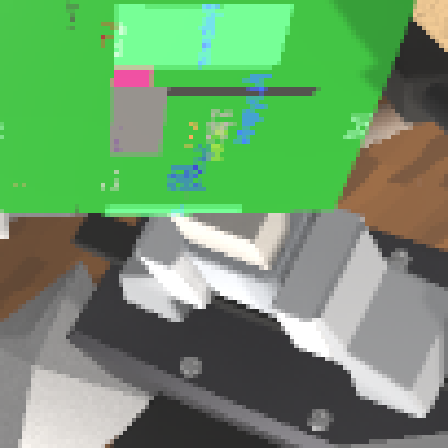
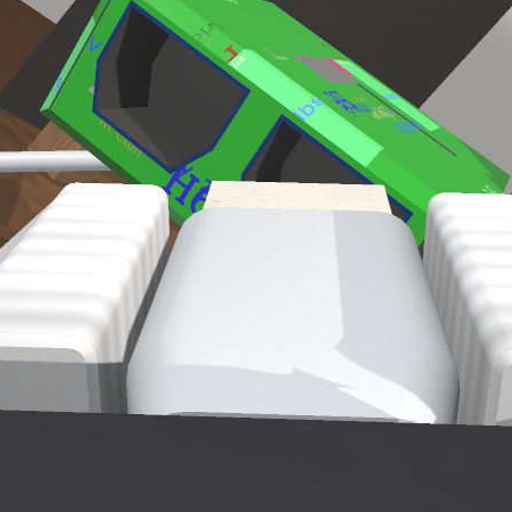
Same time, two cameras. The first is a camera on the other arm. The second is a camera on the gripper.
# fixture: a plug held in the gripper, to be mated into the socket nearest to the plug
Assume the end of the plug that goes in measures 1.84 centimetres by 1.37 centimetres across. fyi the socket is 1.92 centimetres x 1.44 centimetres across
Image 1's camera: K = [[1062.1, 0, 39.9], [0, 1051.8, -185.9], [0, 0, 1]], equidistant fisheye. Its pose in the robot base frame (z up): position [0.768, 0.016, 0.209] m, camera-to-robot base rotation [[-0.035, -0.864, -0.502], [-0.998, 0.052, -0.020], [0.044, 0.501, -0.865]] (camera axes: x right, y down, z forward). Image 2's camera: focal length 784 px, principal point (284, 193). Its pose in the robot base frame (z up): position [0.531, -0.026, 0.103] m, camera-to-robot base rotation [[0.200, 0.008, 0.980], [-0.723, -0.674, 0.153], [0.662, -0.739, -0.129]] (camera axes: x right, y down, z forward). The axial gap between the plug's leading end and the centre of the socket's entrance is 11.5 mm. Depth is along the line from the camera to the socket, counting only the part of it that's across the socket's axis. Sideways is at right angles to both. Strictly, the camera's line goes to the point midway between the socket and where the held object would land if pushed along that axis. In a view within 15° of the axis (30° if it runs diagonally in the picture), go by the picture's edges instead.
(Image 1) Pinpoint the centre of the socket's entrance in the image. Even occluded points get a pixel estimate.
(221, 163)
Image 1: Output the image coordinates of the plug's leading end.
(225, 194)
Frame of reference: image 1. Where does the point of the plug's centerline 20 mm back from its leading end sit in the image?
(251, 236)
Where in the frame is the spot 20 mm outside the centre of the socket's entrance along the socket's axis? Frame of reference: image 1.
(209, 216)
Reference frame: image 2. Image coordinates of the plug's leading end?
(296, 240)
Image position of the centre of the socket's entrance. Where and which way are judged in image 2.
(311, 212)
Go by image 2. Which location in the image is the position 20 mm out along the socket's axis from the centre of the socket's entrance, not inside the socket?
(254, 242)
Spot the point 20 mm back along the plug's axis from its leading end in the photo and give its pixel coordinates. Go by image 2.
(293, 334)
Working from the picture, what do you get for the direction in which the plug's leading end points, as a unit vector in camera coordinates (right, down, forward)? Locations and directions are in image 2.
[0.03, -0.35, 0.94]
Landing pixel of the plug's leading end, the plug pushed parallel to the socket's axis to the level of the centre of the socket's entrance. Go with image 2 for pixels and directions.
(324, 222)
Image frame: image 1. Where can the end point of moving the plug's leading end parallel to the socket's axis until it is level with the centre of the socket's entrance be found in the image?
(233, 163)
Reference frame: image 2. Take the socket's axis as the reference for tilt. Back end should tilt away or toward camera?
away
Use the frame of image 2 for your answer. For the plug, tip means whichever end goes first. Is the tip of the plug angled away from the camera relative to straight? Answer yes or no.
yes
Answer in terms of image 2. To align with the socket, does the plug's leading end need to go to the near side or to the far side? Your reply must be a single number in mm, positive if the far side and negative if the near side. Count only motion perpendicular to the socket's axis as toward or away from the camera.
0.9
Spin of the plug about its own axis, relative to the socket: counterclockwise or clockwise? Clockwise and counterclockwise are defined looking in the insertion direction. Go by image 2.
Counterclockwise
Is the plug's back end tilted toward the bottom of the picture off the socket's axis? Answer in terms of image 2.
Yes
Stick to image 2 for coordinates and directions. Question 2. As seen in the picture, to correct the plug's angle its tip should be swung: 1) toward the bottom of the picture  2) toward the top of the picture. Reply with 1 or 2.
1
